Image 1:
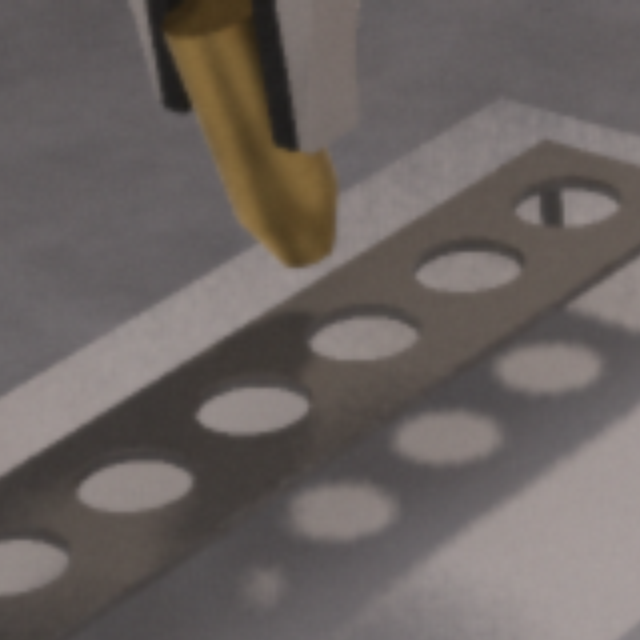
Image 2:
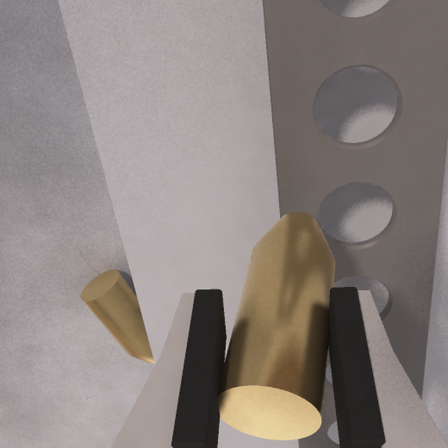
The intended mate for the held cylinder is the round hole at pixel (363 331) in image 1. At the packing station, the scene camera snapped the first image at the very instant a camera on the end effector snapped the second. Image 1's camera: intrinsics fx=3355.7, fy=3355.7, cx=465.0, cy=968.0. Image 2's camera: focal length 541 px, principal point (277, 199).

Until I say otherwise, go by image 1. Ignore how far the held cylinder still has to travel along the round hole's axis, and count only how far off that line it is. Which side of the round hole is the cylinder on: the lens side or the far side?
the far side
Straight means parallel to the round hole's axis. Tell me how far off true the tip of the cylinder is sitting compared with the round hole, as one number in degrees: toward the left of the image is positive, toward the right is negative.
-14°
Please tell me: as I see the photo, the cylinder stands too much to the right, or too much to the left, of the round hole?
Too much to the left
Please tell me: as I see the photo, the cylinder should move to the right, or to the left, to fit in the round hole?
To the right
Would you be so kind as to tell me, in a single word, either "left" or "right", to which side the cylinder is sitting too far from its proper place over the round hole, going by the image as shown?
left
